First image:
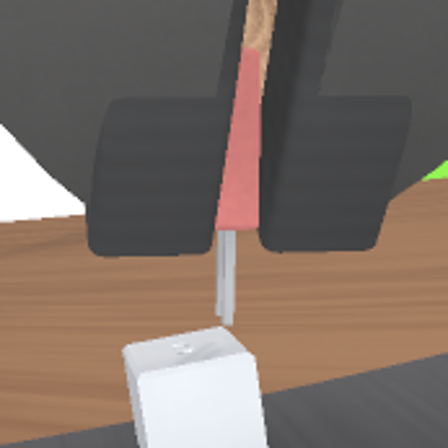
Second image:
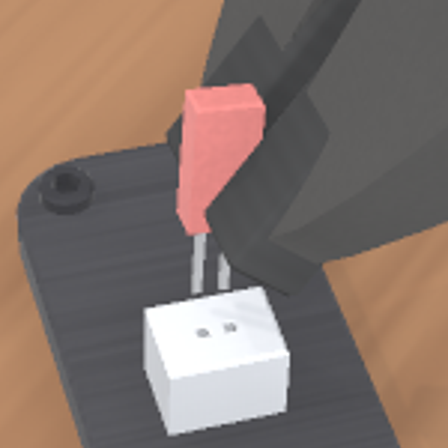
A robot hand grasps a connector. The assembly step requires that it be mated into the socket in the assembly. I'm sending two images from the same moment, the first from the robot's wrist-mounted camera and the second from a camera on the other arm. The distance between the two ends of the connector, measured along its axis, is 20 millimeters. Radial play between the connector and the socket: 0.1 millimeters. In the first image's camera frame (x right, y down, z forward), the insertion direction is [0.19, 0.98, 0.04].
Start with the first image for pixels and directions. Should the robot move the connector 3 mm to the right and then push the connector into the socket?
Not yet. That move goes the wrong way. Tilt the connector's upper end 10° to the left and 4° further from the camera, pivoting on its leading end. Move the connector 3 mm to the left. Then guide it straight in.
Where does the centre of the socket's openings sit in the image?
[183, 348]
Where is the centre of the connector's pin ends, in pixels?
[224, 319]
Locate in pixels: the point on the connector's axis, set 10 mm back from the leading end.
[226, 188]
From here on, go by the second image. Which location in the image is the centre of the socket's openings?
[216, 328]
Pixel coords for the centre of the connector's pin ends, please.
[209, 289]
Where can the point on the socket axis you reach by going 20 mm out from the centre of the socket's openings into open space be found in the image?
[223, 169]
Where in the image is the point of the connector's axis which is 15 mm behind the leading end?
[221, 149]
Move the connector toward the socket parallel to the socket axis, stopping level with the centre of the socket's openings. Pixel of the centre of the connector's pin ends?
[208, 301]
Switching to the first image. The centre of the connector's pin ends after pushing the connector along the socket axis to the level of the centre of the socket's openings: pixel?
[227, 340]
